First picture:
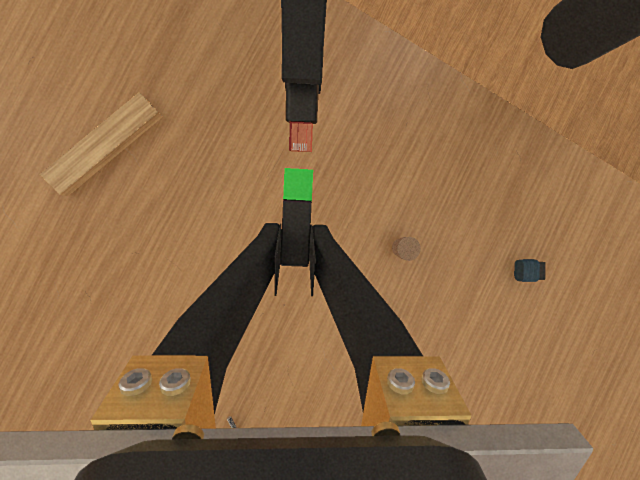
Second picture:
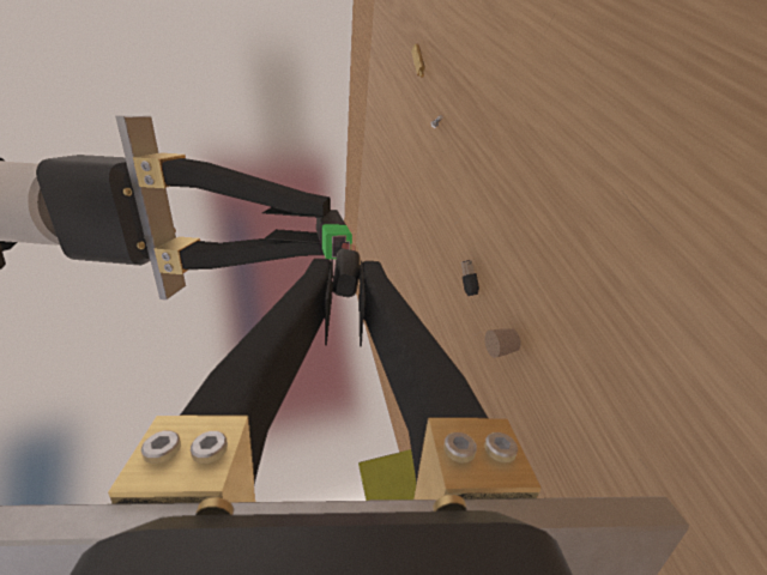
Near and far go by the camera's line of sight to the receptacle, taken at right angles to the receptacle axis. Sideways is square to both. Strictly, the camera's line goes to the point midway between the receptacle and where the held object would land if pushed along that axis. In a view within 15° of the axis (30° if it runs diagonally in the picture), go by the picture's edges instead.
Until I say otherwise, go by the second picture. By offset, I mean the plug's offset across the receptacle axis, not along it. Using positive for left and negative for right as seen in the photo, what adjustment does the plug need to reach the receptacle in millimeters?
+2.3 mm
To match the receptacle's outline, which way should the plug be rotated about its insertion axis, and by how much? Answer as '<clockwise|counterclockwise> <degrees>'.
counterclockwise 7
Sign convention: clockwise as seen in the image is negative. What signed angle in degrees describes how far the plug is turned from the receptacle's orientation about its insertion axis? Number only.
-7
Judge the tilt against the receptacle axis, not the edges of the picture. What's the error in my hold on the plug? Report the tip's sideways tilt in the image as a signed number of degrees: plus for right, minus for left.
10°
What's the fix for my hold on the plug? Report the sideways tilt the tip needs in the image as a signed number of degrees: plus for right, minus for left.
-10°
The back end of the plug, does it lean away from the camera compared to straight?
No
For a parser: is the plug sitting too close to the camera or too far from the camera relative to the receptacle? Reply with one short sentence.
It is too far from the camera.
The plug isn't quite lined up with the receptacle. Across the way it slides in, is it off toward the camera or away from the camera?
away
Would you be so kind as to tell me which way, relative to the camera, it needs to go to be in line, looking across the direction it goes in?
Toward the camera
